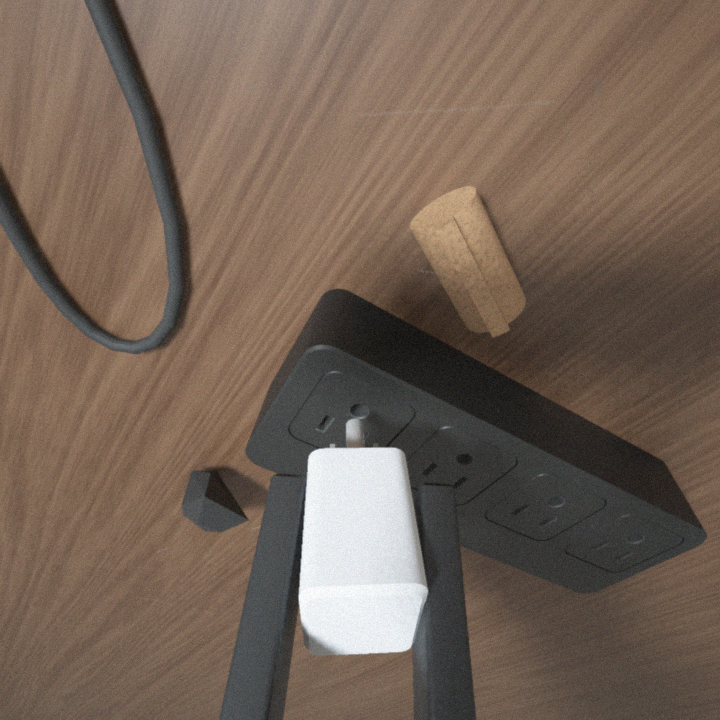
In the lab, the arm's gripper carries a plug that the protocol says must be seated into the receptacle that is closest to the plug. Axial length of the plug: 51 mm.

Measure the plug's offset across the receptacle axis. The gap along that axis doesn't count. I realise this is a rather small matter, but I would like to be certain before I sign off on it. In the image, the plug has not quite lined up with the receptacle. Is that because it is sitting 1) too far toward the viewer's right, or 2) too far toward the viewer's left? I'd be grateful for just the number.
1
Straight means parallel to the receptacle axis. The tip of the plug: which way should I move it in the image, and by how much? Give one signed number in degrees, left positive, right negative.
-7.3°
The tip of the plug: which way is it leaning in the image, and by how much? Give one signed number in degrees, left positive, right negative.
7.3°
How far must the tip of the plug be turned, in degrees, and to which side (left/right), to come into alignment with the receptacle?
7.3 degrees, right
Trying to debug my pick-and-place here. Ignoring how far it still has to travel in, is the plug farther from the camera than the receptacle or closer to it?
Closer
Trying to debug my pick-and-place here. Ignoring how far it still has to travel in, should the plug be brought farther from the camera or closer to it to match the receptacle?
Farther
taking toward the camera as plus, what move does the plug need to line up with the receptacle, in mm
-3.7 mm
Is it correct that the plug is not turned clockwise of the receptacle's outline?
Yes
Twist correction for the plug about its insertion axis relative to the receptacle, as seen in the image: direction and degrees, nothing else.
clockwise 27.3°
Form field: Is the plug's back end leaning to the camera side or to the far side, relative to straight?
The back end leans 2.9° to the camera side.
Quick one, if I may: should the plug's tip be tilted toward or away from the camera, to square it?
Toward
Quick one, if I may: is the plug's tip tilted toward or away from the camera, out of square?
Away
